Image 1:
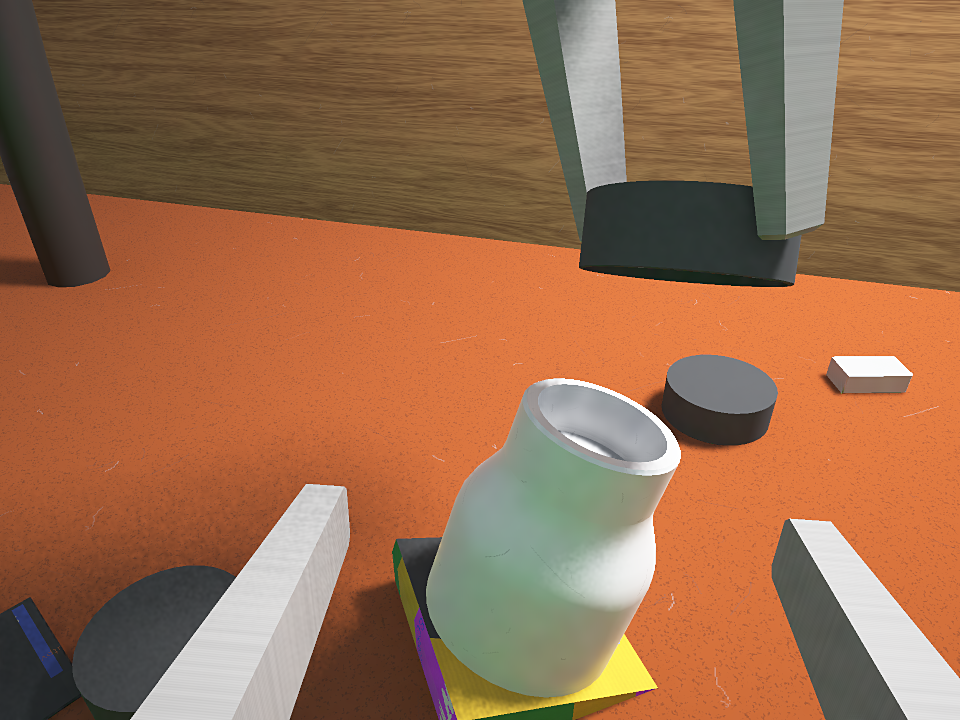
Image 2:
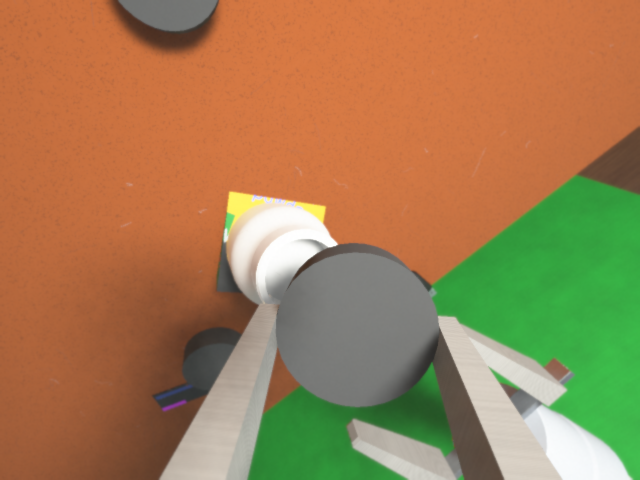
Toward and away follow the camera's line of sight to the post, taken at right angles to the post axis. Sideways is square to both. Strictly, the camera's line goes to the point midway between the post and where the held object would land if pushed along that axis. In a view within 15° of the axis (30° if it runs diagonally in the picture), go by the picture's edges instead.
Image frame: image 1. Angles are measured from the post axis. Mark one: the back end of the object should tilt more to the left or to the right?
right
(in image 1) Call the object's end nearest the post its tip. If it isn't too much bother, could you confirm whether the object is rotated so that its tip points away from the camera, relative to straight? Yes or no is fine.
No
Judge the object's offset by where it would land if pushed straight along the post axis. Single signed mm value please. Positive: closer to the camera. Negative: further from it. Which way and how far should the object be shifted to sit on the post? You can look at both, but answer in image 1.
-3.7
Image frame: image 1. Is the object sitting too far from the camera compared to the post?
No
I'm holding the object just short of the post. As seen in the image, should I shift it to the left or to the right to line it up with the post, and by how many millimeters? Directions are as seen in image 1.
To the left, 3.9 mm
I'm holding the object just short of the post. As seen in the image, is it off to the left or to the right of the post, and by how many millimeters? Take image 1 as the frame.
To the right, 3.9 mm
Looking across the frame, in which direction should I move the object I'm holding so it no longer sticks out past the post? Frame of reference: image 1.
To the left.
